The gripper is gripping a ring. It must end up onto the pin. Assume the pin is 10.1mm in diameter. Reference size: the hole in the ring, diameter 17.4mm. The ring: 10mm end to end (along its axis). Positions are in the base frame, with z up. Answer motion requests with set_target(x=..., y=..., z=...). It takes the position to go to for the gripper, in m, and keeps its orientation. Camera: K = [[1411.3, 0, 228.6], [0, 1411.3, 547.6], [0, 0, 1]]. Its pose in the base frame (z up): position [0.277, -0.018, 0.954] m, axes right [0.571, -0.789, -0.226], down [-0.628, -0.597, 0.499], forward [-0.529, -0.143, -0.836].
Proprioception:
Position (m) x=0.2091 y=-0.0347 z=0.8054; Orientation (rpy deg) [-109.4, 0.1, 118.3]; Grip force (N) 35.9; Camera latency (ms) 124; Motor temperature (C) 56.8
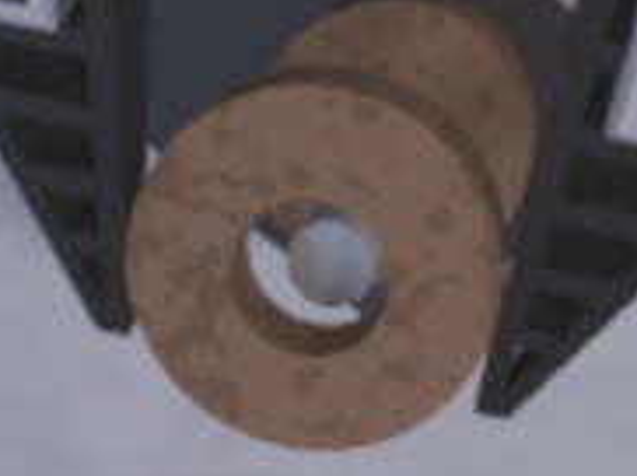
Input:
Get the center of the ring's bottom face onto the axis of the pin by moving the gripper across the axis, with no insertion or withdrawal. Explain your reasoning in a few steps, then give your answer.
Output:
Now at x=0.2091 y=-0.0347 z=0.8054
Move by x=-0.0014 y=-0.0016 z=0.0000
x: 0.2091 - 0.0014 = 0.2077
y: -0.0347 - 0.0016 = -0.0363
z: 0.8054 + 0.0000 = 0.8054
Answer: set_target(x=0.2077, y=-0.0363, z=0.8054)
